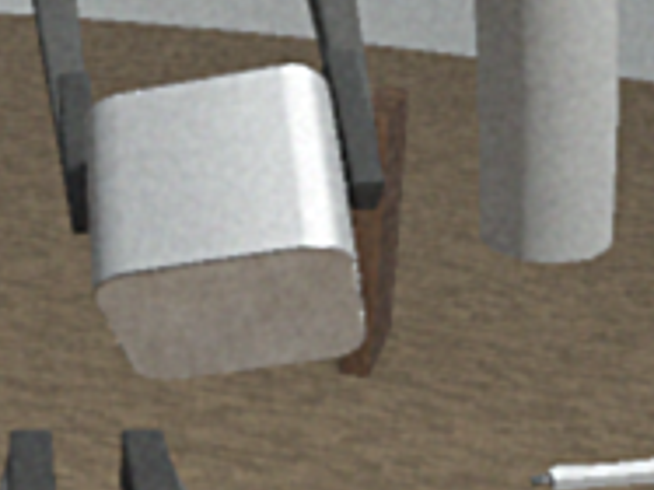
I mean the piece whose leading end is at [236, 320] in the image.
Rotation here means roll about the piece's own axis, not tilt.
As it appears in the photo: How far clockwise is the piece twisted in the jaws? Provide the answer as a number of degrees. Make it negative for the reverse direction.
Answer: -12
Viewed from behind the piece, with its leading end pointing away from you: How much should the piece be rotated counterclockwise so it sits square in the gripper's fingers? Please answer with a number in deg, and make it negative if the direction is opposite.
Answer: 12
